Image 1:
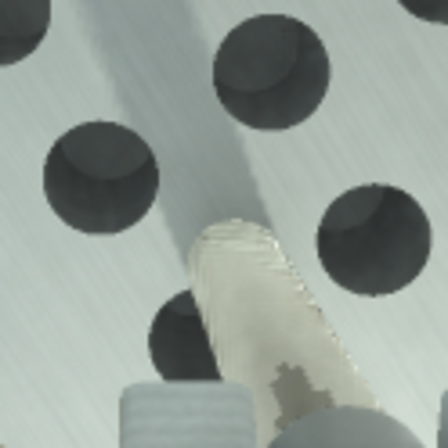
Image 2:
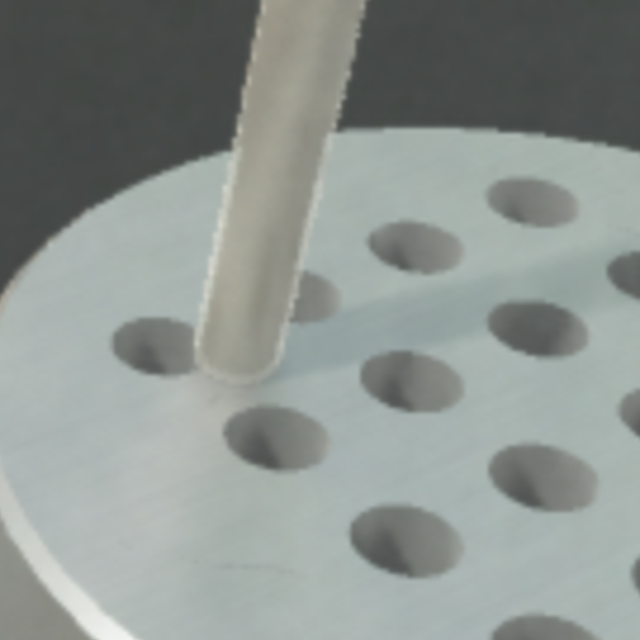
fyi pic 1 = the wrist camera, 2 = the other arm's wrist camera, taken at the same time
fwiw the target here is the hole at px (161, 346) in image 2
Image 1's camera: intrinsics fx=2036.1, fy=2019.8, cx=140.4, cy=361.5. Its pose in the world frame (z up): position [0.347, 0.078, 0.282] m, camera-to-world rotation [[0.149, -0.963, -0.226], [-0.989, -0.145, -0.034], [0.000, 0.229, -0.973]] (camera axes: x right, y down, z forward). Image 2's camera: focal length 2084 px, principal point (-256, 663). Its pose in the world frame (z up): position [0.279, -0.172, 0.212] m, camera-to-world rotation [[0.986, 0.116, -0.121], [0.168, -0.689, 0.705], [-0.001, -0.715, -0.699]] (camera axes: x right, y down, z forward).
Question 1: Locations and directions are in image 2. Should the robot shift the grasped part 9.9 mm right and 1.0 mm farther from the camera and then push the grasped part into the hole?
Not yet. That move goes the wrong way. Swing the grasped part's rear end 2.2° farther from the camera, pivoting on its tip. Move the grasped part 9.9 mm left and 1.0 mm farther from the camera. Then push it straight in.
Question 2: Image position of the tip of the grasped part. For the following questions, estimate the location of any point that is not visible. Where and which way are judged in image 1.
(234, 265)
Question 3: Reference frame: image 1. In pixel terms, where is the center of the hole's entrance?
(205, 342)
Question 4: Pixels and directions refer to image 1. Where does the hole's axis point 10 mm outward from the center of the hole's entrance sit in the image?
(208, 361)
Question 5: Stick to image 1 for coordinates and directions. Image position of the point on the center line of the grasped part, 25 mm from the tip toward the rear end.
(254, 307)
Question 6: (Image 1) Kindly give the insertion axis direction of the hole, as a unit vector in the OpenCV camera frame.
[0.00, -0.23, 0.97]
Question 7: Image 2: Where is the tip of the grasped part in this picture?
(235, 359)
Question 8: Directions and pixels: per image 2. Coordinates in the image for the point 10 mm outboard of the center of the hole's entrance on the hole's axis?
(171, 283)
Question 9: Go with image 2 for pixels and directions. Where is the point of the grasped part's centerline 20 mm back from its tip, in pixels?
(263, 232)
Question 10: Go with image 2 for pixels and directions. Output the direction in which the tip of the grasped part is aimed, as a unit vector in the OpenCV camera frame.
[0.00, 0.69, 0.73]
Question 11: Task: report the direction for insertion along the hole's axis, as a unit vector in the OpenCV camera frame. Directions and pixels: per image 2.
[0.00, 0.72, 0.70]
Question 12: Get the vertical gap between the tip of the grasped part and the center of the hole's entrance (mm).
0.4
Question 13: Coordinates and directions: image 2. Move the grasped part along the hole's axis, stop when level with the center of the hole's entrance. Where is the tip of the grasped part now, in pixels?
(235, 361)
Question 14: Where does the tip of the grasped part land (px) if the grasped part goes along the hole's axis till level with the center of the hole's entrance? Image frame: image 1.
(234, 264)
